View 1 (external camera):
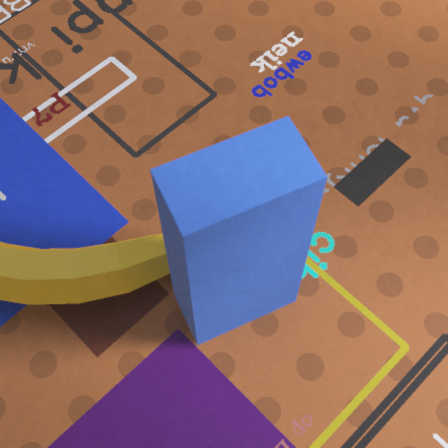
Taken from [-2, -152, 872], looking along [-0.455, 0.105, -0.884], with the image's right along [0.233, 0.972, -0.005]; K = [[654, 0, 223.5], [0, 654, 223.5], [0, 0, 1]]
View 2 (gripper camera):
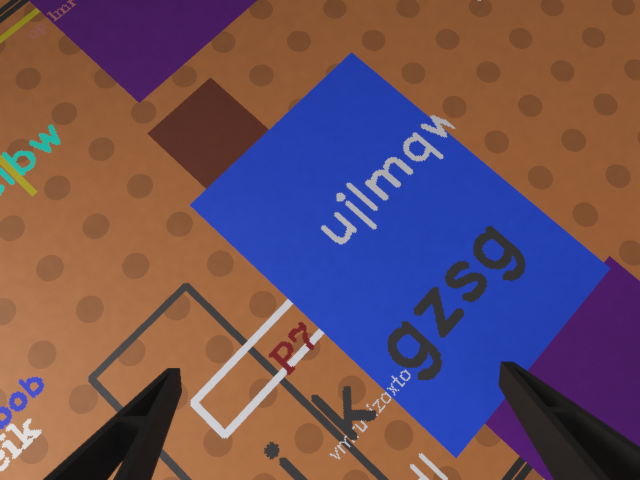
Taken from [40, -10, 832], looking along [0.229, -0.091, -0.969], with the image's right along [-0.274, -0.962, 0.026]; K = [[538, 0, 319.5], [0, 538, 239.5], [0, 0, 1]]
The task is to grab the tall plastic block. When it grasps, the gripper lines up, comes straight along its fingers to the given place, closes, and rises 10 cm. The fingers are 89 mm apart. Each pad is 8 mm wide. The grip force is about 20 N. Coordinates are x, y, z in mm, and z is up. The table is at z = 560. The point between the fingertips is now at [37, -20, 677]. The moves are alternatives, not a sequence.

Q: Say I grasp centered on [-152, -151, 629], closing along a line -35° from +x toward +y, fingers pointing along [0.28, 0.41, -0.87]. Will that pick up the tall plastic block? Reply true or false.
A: false

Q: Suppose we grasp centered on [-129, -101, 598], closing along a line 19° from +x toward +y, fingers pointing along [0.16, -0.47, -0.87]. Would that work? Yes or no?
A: Yes
